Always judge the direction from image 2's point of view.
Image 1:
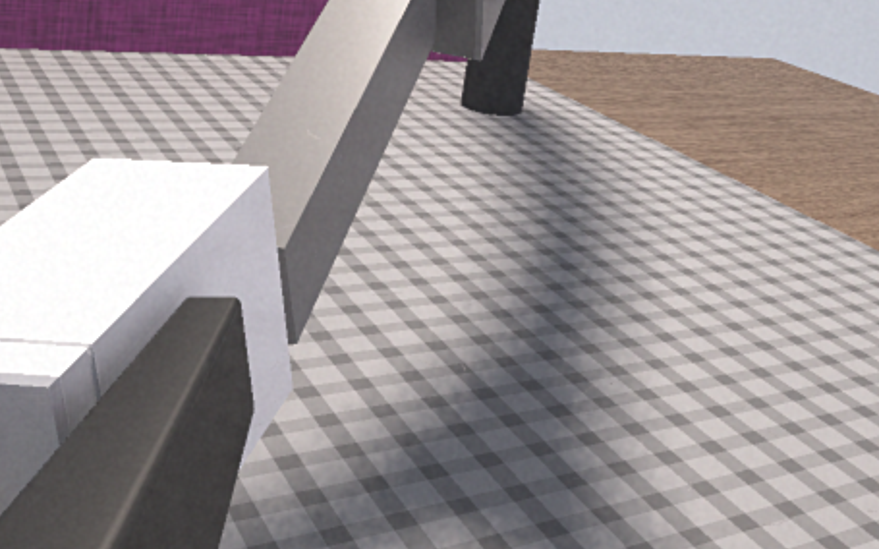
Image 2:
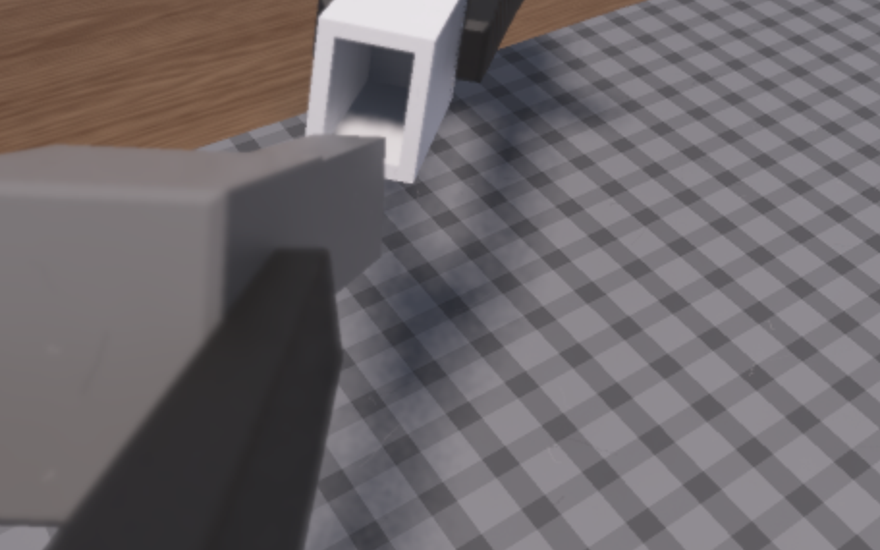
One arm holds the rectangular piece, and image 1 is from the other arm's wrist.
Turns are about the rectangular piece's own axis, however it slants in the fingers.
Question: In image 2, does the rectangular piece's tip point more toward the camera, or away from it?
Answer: away

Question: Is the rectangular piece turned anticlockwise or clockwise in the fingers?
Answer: clockwise
